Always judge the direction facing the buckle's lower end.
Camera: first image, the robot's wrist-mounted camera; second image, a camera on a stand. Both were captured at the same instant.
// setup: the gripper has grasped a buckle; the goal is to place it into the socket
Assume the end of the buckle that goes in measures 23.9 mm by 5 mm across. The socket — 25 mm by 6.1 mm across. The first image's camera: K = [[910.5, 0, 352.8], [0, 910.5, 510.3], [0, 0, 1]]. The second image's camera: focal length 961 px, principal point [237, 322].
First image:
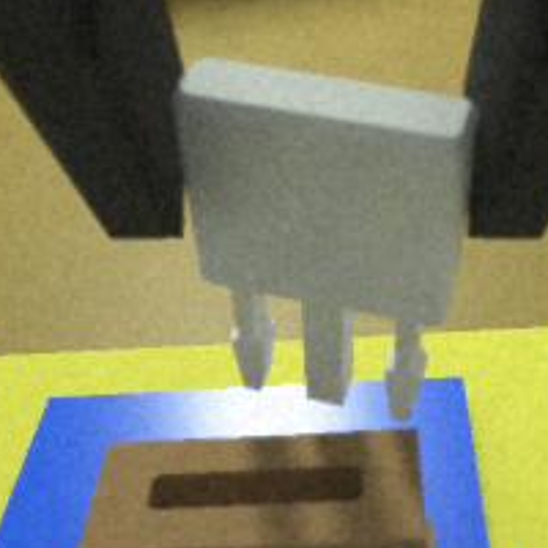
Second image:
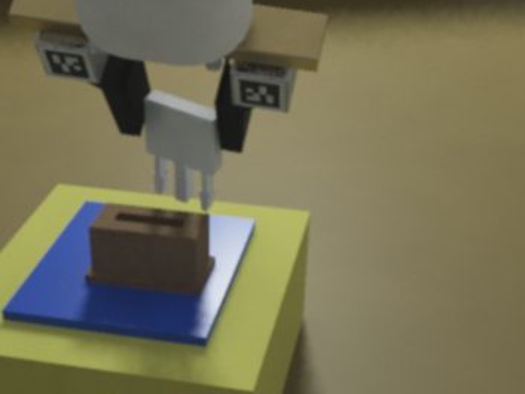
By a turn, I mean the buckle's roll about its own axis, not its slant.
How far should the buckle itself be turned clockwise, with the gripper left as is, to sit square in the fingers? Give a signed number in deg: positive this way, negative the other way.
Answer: +15

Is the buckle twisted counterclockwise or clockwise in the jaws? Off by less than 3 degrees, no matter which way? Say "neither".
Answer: counterclockwise
